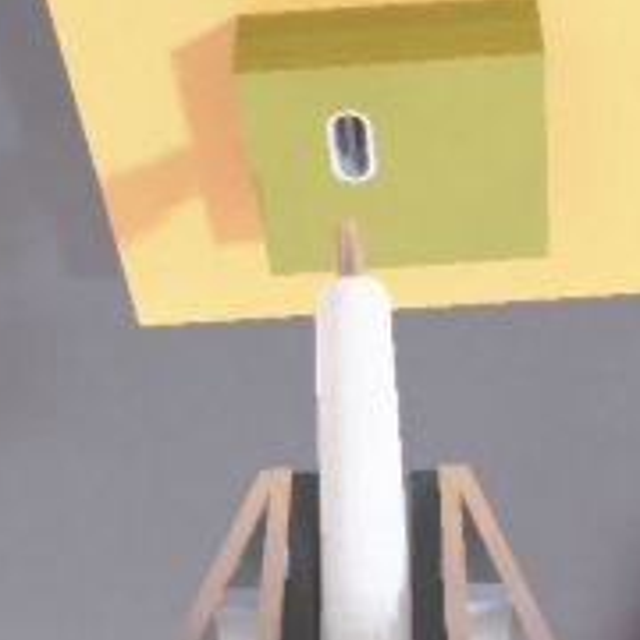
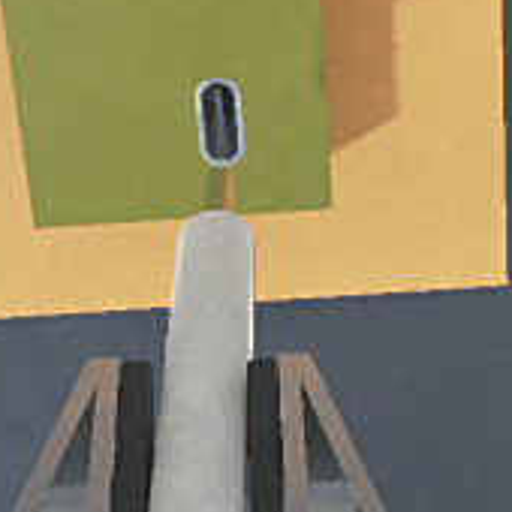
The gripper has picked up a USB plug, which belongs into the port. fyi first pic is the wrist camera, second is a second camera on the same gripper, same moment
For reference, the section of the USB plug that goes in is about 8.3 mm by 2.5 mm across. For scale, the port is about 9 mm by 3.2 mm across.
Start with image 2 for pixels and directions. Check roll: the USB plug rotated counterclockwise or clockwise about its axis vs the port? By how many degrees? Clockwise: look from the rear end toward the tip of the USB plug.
4° clockwise
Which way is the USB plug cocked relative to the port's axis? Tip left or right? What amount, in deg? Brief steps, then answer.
Tip at [221, 204]
30 mm back along its center line: [200, 477]
If it were straight, that would be at [218, 480]
The difference has a component of 18.1 px left
At about 14.07 px/mm, that's 18.1 / 14.07 = 1.3 mm
Its rear end leans asin(1.3 / 30) = 2° that way, so its tip points right
Answer: 2° right
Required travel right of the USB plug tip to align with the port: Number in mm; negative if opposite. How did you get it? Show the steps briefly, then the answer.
Tip at [221, 204], port at [219, 122]
Gap along the axis ≈ 12.1 mm
Pushed straight in, it lands at [221, 121]
Its miss has a component of 1.9 px right
Scale that way ≈ 10.49 px/mm
Offset = 1.9 / 10.49 = 0.2 mm
Answer: -0.2
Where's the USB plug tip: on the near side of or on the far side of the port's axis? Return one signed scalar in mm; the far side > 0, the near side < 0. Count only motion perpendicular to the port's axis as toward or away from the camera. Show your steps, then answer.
Image 2: tip at [221, 204], port at [219, 122]
Image 1: tip at [349, 246], port at [351, 146]
Let g be the gap along the axis, d the offset away from image 2's camera, and s the offset to the right in image 2
s ≈ 0.2 mm
In image 2 it looks 7.0 mm out along the axis: 0.59 g + 0.81 d = 7.0
In image 1 it looks 9.0 mm out along the axis: 0.74 g - 0.67 d = 9.0
Solving: g = 12.0 mm, d = -0.1 mm
Answer: -0.1
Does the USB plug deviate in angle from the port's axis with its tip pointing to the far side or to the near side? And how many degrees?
0°
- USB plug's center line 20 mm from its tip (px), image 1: [358, 445]
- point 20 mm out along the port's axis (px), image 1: [350, 318]
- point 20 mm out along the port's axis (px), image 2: [218, 267]
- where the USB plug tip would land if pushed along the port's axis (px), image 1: [349, 147]
